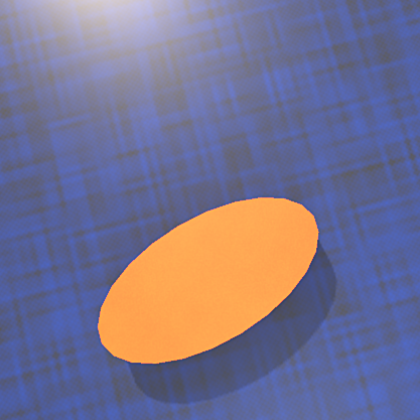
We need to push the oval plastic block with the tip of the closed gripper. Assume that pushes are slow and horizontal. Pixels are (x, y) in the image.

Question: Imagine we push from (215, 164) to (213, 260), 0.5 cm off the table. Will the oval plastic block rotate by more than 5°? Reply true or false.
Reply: false
